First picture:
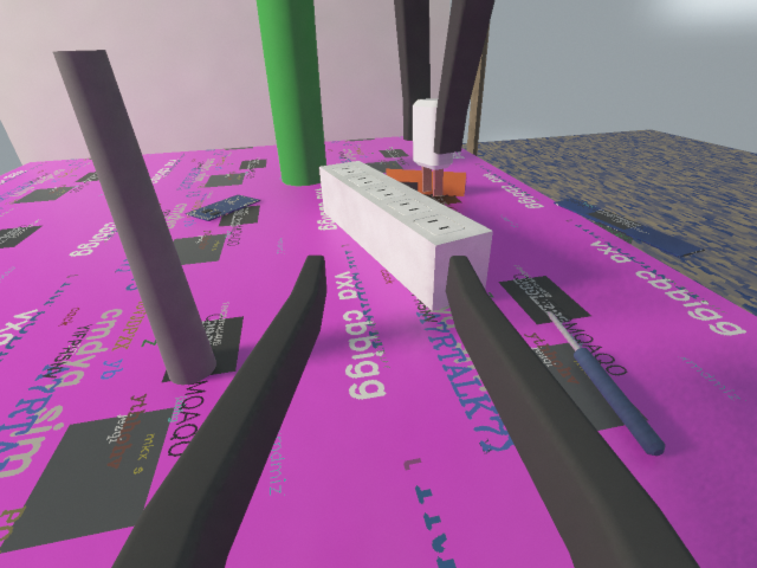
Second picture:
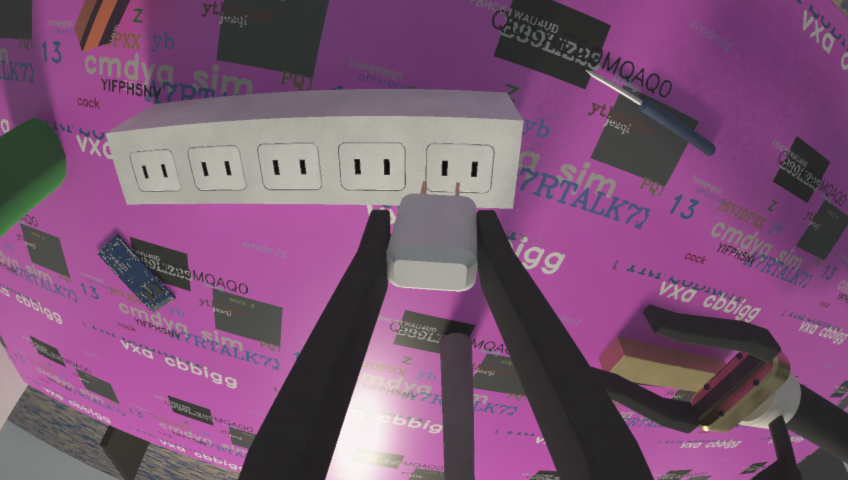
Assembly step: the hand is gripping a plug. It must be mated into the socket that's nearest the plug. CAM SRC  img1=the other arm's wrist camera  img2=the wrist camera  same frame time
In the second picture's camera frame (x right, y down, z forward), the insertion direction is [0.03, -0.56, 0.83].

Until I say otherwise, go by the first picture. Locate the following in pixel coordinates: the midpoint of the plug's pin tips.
(432, 193)
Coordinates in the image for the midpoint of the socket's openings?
(438, 224)
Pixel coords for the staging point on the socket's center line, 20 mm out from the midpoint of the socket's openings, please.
(440, 194)
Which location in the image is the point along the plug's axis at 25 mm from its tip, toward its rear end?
(432, 152)
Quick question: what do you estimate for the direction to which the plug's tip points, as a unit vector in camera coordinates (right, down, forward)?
[0.05, 0.88, 0.46]
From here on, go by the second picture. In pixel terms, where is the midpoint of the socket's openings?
(459, 168)
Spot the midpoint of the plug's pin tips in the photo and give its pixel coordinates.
(441, 188)
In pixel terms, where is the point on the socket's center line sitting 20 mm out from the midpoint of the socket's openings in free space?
(461, 190)
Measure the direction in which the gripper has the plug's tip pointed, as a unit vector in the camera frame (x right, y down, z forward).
[0.09, -0.56, 0.83]
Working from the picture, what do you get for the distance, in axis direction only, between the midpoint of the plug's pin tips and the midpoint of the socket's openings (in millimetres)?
18.1
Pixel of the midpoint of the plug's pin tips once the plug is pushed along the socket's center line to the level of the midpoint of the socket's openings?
(440, 169)
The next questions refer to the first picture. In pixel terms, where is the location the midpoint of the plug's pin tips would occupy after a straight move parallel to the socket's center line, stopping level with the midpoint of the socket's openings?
(431, 220)
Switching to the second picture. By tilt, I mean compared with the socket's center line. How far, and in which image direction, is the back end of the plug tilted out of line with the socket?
4° to the left
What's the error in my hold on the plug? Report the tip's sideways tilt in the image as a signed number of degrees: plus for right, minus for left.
4°
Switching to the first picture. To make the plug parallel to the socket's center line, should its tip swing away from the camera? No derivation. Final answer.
Yes
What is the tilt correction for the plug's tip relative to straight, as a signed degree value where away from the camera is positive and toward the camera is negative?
+3°
